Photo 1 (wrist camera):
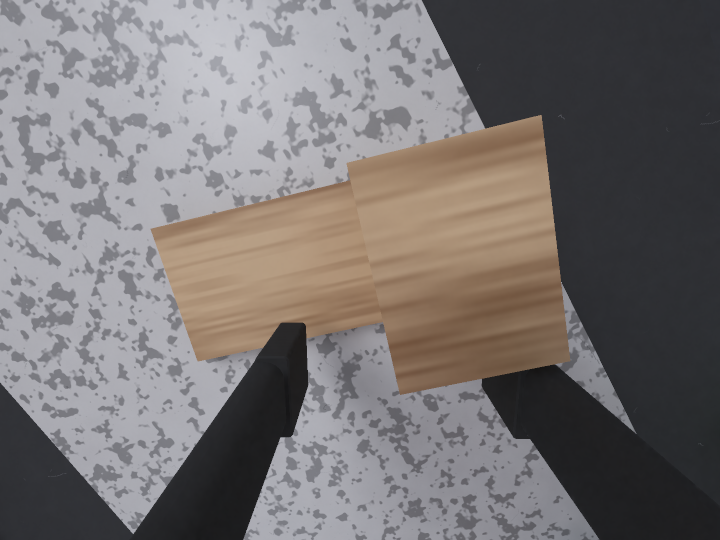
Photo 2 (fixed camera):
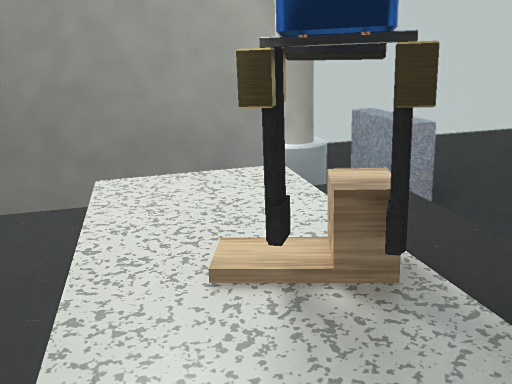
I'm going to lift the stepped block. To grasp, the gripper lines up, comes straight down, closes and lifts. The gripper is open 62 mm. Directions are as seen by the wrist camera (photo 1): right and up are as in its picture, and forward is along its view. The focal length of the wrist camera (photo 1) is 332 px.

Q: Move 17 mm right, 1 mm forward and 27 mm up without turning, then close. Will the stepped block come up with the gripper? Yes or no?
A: Yes
